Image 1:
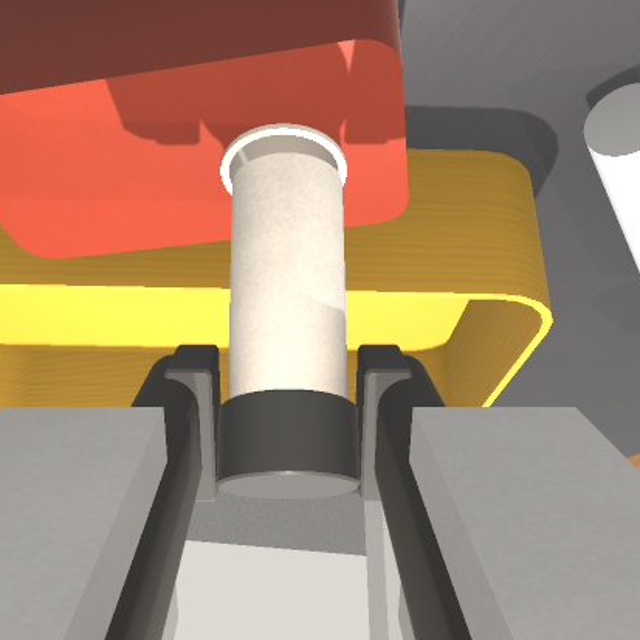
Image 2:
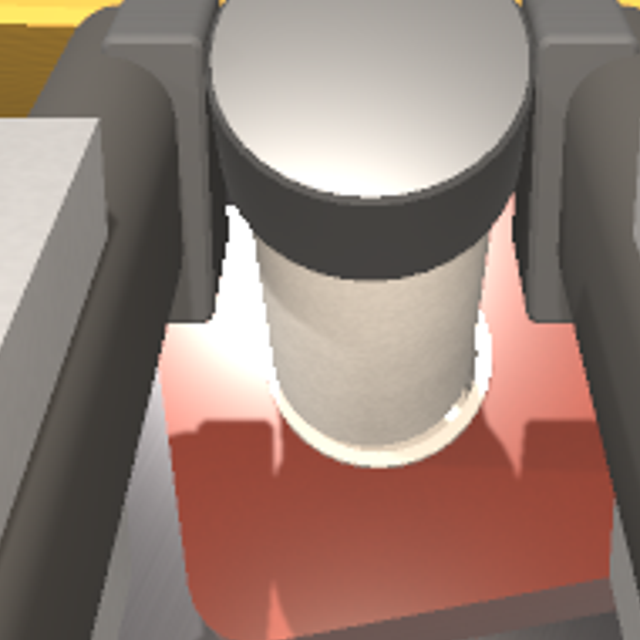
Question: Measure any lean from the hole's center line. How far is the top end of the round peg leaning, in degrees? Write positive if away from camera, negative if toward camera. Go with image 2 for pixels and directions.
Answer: +6°
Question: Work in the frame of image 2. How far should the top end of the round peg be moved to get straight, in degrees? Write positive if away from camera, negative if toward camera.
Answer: -6°
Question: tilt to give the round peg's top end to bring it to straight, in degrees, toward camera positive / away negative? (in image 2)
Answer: +6°
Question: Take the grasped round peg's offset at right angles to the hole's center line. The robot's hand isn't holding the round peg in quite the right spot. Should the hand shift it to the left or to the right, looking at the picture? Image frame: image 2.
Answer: It should shift it to the right.
